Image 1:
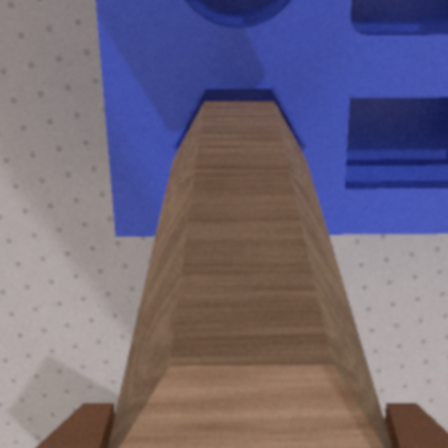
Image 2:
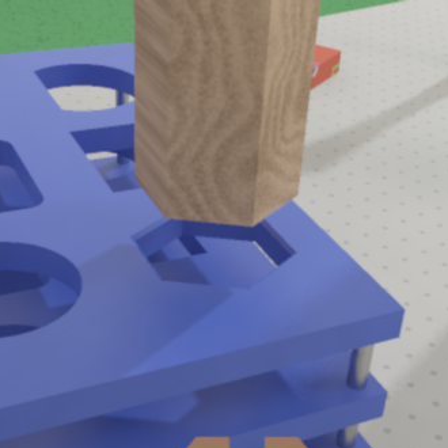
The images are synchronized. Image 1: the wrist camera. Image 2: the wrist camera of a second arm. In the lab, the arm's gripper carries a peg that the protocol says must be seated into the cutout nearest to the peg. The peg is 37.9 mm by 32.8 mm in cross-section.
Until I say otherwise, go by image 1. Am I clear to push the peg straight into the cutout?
Yes. It's lined up and straight, so slide it straight in.
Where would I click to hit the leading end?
(239, 160)
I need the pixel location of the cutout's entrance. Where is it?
(239, 145)
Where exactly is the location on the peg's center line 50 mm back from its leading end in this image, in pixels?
(241, 224)
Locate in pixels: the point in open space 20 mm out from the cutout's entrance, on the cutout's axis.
(239, 164)
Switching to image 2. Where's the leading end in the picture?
(216, 187)
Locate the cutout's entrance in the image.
(213, 244)
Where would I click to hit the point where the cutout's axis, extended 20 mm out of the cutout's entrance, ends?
(217, 169)
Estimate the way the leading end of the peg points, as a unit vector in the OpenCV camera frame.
[-0.07, 0.80, 0.59]
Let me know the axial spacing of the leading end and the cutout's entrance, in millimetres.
15.5 mm
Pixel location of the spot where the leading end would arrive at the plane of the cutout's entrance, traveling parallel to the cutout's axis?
(213, 244)
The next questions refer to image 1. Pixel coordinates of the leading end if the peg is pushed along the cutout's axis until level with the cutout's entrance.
(239, 145)
